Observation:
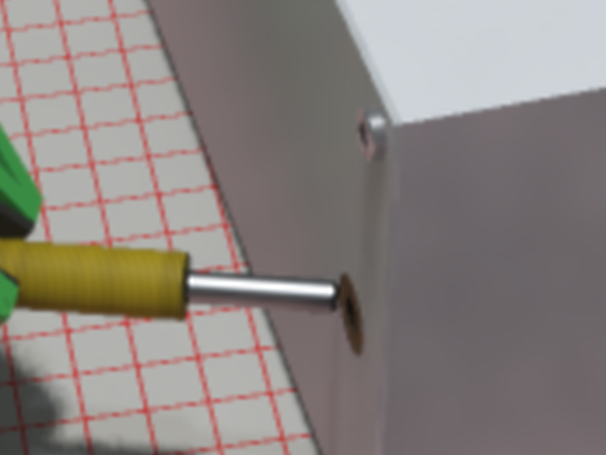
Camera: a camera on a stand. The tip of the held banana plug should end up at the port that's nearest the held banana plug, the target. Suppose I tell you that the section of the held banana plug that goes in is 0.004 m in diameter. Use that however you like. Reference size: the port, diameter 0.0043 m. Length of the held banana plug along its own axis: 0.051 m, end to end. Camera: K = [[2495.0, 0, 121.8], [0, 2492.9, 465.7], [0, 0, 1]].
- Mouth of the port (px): [351, 314]
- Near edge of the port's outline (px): [355, 313]
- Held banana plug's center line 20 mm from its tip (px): [169, 285]
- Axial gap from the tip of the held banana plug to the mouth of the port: 0.7 mm
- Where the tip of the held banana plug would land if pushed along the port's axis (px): [343, 296]

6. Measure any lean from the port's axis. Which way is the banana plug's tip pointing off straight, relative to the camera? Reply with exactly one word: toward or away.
toward

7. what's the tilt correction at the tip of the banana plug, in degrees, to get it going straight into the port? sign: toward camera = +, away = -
-17°

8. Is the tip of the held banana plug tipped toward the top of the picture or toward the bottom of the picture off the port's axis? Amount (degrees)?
15 degrees down

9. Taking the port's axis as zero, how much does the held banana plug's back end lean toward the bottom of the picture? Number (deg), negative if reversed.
-15

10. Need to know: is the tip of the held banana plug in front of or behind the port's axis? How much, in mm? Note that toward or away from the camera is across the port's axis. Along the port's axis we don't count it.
2.2 mm behind
